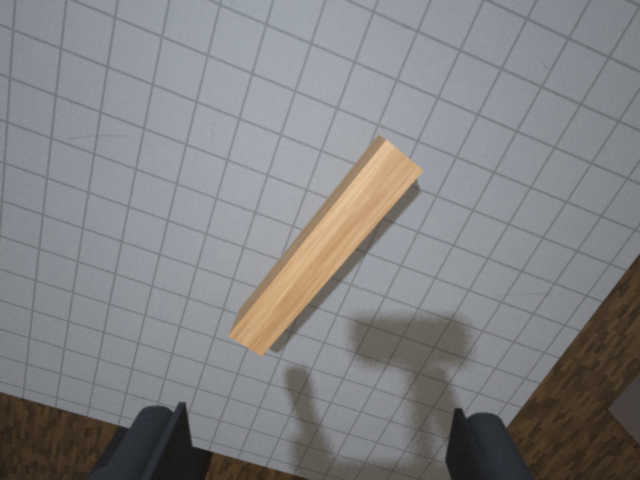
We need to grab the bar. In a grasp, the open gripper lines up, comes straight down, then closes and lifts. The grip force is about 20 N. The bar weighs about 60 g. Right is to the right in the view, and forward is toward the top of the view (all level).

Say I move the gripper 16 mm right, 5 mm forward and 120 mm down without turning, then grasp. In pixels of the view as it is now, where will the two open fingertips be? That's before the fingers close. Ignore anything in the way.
(287, 250) and (413, 252)

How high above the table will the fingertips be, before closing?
12 mm

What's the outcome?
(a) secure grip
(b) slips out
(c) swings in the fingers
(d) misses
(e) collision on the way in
e
